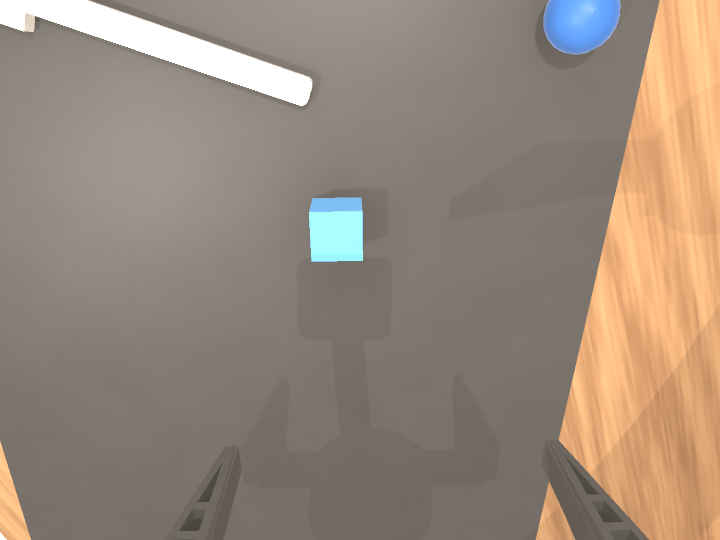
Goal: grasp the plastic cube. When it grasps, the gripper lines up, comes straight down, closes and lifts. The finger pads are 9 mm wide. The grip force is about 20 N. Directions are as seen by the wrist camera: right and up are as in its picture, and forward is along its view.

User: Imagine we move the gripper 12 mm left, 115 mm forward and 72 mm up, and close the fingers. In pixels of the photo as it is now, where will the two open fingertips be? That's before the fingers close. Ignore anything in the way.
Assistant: (268, 232) and (437, 230)

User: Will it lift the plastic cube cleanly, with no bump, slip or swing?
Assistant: Yes.

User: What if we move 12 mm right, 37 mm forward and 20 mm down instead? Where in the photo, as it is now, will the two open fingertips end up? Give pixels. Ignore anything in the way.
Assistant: (298, 476) and (540, 471)

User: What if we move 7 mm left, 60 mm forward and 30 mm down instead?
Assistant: (257, 477) and (471, 473)

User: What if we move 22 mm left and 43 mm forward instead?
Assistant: (209, 414) and (442, 410)

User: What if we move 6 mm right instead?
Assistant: (262, 458) and (565, 452)

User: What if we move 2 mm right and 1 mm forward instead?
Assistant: (248, 457) and (550, 451)

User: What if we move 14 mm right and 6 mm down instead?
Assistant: (288, 478) and (590, 472)

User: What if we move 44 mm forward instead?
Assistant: (268, 413) and (500, 409)

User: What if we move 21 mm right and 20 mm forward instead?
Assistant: (319, 434) and (584, 429)
